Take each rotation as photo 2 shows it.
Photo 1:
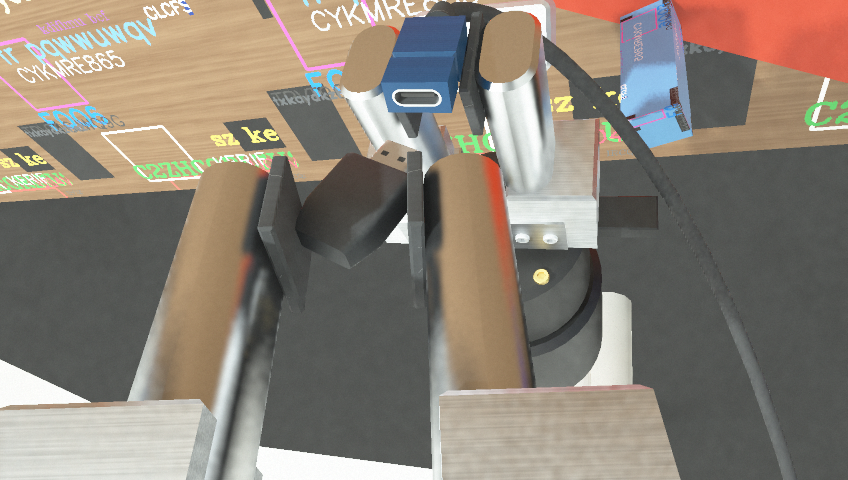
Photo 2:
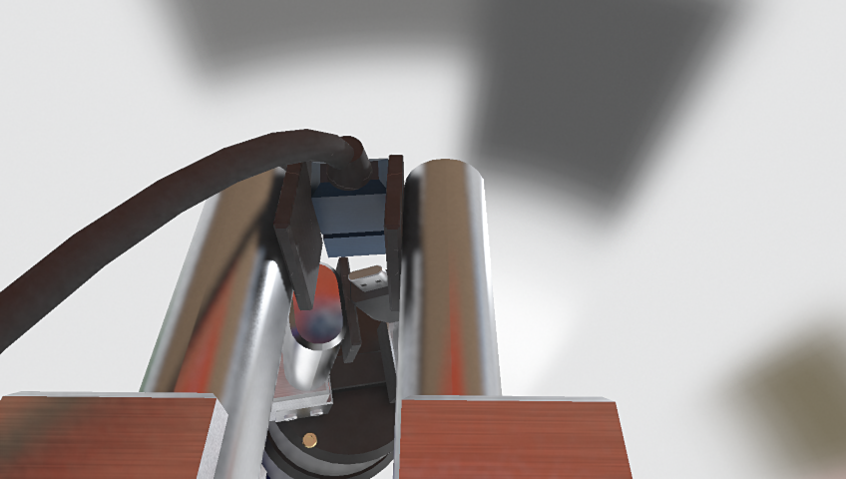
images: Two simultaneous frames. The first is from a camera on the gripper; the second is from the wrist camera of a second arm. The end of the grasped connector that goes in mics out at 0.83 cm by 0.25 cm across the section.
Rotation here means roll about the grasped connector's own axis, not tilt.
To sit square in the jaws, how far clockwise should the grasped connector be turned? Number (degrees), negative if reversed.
-8

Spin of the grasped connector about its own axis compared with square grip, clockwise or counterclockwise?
Clockwise
